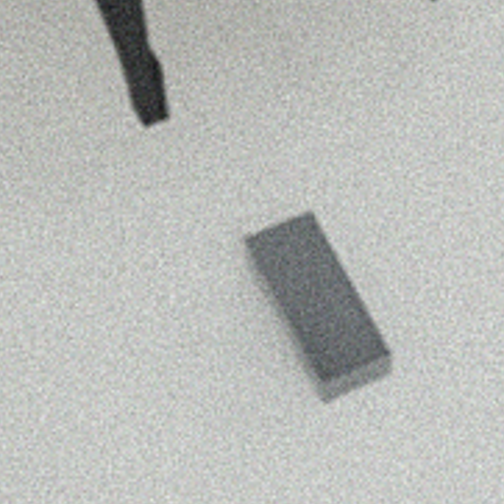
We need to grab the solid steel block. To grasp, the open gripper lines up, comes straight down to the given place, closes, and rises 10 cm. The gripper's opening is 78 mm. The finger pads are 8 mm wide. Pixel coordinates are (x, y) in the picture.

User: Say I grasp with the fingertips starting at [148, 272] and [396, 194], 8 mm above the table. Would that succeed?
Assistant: Yes.
